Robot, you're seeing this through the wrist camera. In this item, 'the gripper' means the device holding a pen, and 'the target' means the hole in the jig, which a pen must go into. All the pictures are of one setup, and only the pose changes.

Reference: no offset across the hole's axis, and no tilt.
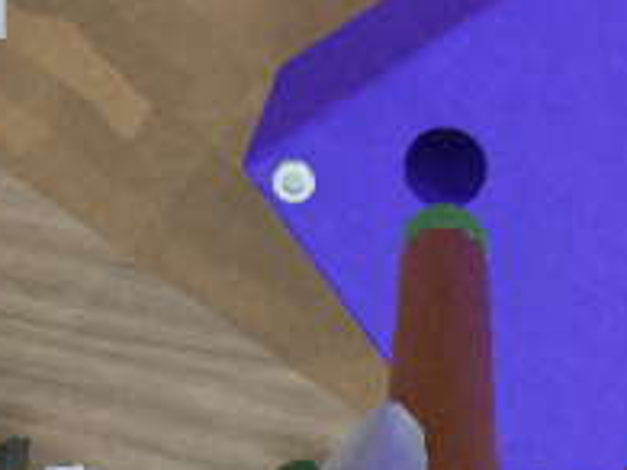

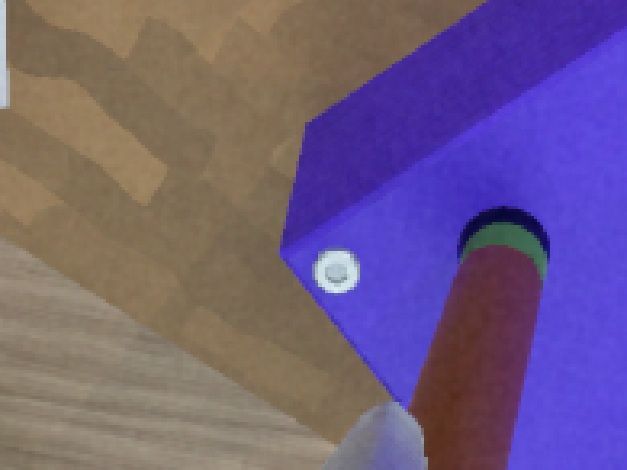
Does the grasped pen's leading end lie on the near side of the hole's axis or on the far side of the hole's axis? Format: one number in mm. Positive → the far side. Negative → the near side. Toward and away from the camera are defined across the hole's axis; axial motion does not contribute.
-0.3
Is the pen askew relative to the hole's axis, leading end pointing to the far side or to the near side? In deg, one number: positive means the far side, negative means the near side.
4.3
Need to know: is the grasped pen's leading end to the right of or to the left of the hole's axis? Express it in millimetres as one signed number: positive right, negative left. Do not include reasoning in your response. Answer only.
0.0
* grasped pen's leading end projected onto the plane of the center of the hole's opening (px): (503, 249)
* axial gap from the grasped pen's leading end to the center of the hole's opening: 4.0 mm

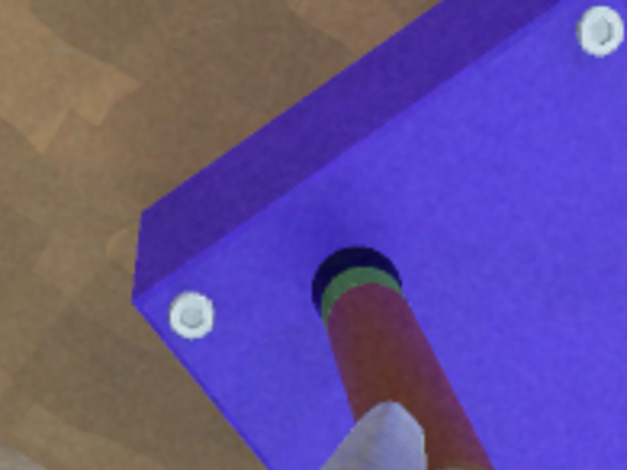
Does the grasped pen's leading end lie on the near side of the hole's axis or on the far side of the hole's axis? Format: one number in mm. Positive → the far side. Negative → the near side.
-0.1
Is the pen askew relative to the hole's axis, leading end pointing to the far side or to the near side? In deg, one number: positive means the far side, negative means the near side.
0.1
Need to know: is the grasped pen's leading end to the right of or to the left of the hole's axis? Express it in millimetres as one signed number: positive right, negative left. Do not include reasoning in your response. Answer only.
-0.1
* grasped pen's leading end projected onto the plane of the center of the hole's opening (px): (356, 291)
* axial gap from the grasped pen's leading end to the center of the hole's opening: 7.2 mm

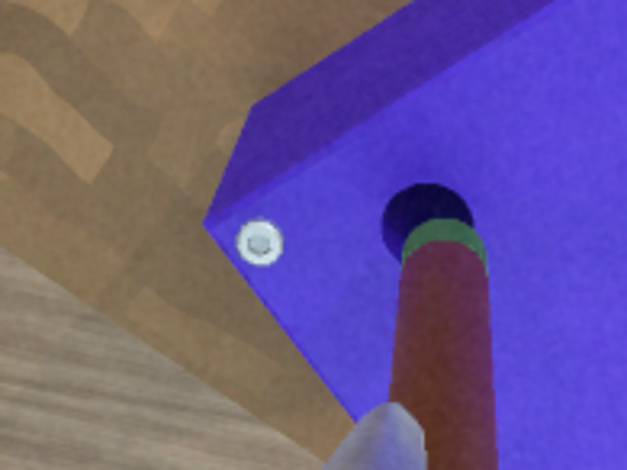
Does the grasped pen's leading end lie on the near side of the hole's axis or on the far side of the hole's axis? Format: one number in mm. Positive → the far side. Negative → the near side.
1.6
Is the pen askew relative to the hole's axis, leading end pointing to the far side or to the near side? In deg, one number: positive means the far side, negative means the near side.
1.9
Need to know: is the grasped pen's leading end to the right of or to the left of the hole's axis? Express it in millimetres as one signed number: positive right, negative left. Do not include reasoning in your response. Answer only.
2.3
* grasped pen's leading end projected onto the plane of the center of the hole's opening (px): (444, 240)
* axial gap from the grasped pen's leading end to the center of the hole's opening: 5.5 mm

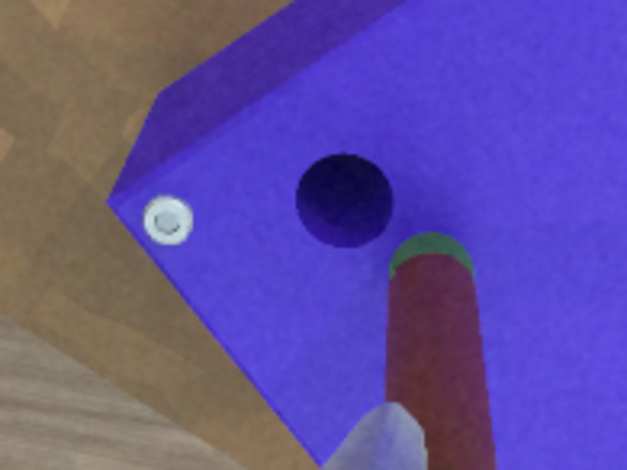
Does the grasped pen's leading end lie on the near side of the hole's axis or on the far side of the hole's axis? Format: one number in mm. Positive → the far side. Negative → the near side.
9.4
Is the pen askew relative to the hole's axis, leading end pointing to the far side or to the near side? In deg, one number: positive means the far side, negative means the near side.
2.1
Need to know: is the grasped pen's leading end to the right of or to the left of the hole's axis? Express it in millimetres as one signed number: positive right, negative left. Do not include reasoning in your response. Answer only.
10.5
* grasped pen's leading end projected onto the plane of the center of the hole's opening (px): (431, 269)
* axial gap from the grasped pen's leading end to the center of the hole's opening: 0.4 mm

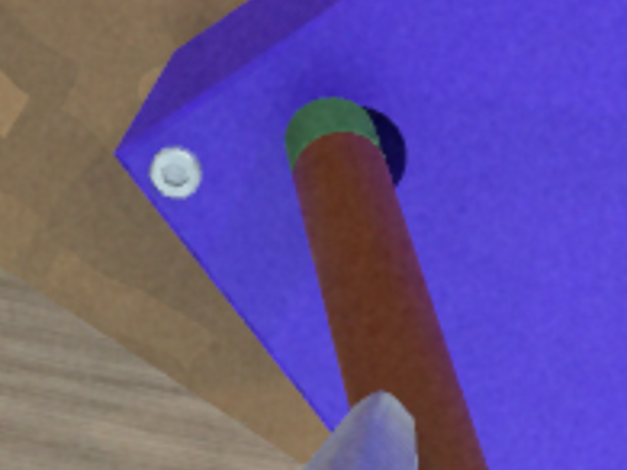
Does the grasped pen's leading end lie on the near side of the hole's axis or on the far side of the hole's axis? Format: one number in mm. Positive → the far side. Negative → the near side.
-2.4
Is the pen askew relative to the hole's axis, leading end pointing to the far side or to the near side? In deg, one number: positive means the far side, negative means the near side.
-12.4
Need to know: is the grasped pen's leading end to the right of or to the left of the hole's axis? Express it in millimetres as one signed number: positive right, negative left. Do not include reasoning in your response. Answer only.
-3.6
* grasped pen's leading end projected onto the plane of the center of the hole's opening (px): (329, 131)
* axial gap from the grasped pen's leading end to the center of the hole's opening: 1.5 mm

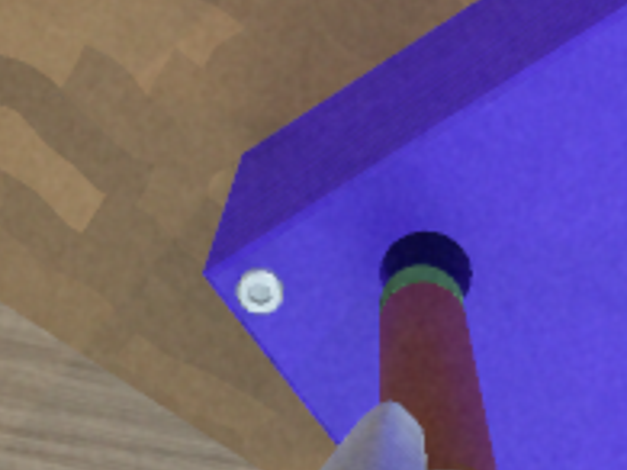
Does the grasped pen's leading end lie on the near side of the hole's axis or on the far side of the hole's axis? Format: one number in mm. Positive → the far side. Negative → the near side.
2.0
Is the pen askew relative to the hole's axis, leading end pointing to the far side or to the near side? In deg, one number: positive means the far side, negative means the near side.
6.5
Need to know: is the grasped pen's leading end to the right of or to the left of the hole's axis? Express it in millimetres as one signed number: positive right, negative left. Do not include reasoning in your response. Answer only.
-0.7
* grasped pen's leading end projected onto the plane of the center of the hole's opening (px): (420, 289)
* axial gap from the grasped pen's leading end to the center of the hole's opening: 5.1 mm

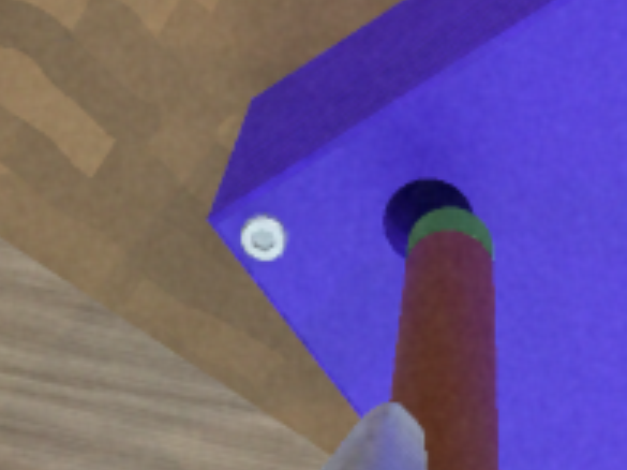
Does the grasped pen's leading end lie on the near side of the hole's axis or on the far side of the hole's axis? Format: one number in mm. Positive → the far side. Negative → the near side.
-0.4
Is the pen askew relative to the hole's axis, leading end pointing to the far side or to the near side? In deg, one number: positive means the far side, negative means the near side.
1.3
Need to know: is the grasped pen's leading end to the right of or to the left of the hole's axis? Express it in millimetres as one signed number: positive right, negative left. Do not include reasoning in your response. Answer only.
2.8
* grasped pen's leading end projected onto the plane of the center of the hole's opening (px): (450, 220)
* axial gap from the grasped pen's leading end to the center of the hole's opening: 8.7 mm
